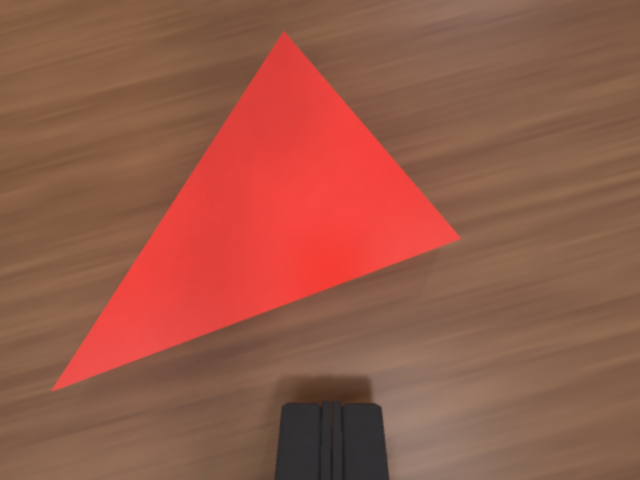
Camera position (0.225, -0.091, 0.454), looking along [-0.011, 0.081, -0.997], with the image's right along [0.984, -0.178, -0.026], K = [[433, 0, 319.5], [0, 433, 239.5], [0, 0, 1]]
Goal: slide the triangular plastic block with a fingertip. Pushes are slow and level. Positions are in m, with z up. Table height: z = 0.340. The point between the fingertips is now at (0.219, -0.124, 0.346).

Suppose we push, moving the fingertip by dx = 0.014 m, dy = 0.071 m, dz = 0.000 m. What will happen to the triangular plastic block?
It slides, and turns counterclockwise by about 30° (seen from above).

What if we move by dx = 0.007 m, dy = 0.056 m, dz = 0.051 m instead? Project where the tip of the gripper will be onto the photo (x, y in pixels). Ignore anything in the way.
(310, 108)

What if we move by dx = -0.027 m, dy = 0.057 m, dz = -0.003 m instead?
(188, 206)
